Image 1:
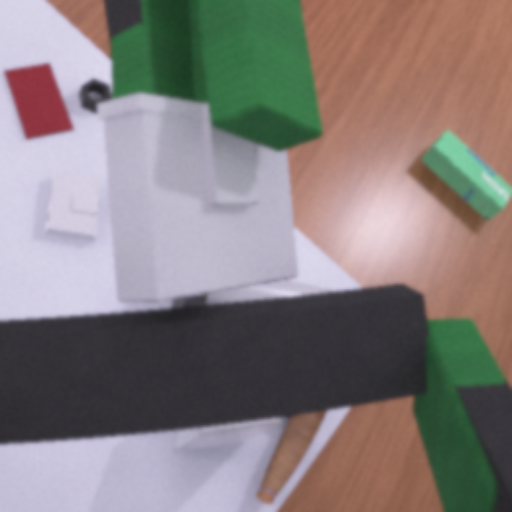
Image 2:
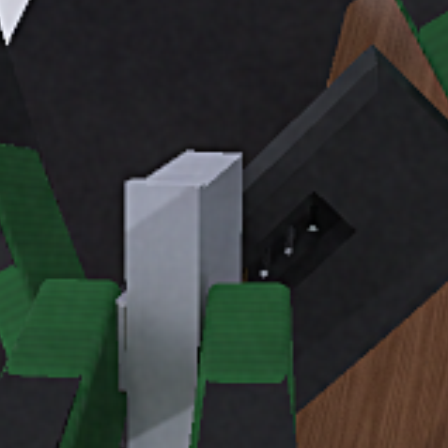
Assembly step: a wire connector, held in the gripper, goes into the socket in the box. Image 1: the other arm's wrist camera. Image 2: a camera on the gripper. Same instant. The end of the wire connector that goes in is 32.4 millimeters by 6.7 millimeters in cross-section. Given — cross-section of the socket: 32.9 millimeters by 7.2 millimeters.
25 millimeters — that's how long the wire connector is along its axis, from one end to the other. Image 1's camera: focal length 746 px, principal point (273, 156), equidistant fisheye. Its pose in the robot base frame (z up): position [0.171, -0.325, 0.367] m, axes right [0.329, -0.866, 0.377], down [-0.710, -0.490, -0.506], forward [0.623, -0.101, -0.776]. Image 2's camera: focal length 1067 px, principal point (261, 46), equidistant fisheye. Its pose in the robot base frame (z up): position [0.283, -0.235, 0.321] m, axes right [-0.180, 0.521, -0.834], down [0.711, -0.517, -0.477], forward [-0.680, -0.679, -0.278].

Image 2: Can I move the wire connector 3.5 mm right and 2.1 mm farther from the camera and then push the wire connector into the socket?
No. Swing the wire connector's rear end 6.9° right and 4.6° farther from the camera, pivoting on its leading end. Twist it 43.9° clockwise, as seen from its rear end. Then make that move, and push it straight in.
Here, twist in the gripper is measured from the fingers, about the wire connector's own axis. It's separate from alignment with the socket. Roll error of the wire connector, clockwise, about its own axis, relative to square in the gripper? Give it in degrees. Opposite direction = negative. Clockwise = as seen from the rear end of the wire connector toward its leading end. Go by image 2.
+0.7
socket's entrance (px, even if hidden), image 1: (215, 306)
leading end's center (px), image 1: (217, 289)
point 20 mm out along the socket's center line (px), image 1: (200, 170)
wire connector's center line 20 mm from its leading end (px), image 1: (205, 144)
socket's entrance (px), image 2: (239, 300)
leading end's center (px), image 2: (213, 284)
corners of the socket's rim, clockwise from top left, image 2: (129, 362), (314, 190), (356, 231), (170, 399)
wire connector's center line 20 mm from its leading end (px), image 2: (173, 337)
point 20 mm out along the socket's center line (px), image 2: (223, 373)
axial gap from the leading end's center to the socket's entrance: 2.1 mm
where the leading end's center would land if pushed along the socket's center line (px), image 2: (215, 278)
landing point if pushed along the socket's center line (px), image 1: (219, 304)
